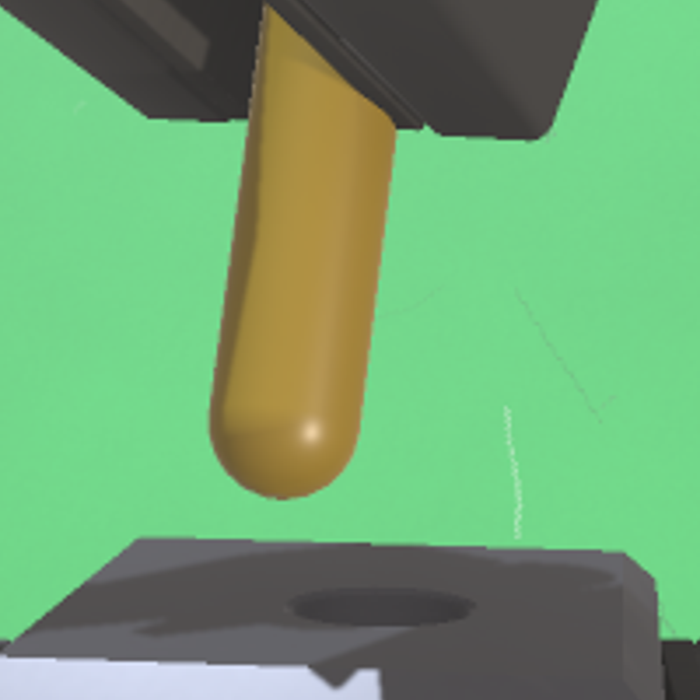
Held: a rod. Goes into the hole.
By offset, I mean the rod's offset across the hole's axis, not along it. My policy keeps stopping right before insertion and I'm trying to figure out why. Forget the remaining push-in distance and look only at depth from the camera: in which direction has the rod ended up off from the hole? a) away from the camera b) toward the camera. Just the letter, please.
b
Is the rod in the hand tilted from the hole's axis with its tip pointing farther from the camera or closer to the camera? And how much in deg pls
19.6° closer
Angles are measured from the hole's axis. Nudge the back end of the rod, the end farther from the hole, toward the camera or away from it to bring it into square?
Toward the camera
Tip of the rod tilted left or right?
Left
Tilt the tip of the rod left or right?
Right
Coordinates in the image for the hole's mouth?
(381, 606)
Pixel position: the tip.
(274, 496)
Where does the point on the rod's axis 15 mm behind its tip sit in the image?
(312, 205)
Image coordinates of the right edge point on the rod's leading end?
(309, 500)
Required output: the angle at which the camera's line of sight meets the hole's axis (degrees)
78.2
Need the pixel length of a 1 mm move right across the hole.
19.6
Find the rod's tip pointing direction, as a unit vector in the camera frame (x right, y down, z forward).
[-0.12, 0.98, -0.15]
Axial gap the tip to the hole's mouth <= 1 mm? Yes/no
no
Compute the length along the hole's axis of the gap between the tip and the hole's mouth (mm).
6.0
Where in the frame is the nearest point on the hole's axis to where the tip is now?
(382, 488)
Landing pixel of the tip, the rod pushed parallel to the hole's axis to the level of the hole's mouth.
(274, 616)
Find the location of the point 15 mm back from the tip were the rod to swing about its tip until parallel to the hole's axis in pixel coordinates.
(275, 187)
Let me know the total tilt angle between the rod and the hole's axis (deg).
20.7
